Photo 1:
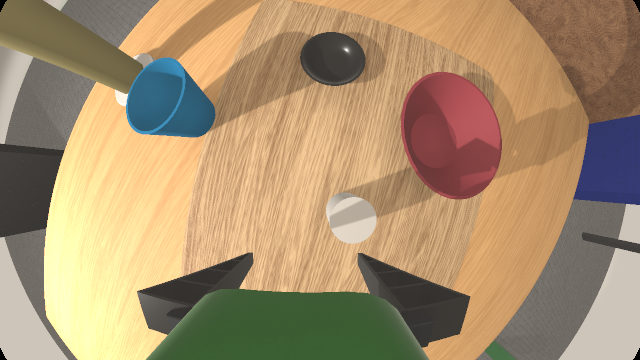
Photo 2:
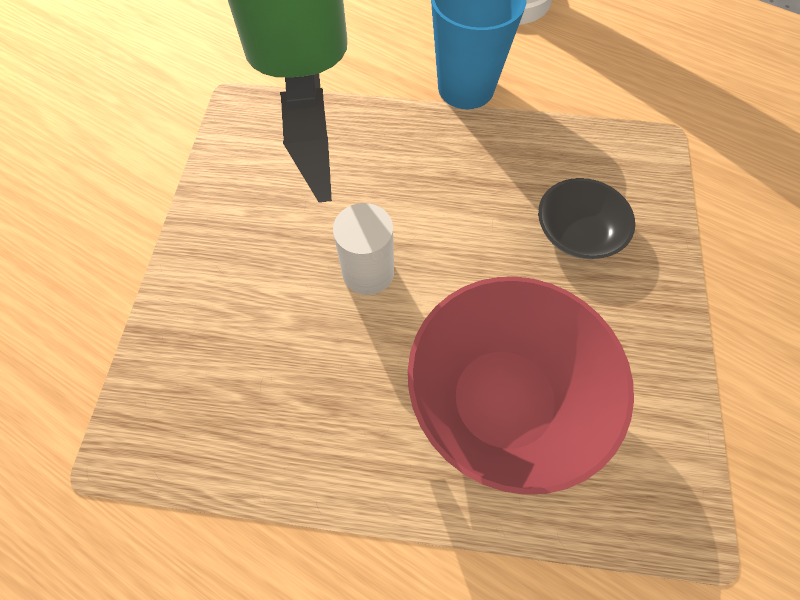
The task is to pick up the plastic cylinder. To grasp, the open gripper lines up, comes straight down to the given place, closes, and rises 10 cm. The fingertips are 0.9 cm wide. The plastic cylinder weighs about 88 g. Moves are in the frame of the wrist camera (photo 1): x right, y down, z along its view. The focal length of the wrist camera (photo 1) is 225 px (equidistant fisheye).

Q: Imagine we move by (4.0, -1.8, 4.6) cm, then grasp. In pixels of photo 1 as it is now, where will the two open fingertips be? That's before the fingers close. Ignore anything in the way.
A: (308, 225) and (391, 223)

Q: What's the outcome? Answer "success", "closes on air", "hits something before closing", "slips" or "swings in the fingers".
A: success

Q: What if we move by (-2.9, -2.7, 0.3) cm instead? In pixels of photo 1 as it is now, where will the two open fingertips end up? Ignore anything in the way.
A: (218, 221) and (320, 224)

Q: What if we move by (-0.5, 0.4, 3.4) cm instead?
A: (259, 249) and (346, 250)

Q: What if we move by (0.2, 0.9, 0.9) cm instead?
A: (258, 265) and (357, 265)

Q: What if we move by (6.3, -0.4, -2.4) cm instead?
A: (338, 267) and (446, 257)

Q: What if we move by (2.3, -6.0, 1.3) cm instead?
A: (283, 180) and (384, 180)

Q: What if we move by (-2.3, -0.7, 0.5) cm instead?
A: (227, 245) and (327, 248)

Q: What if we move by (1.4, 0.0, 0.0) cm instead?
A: (270, 259) and (375, 257)
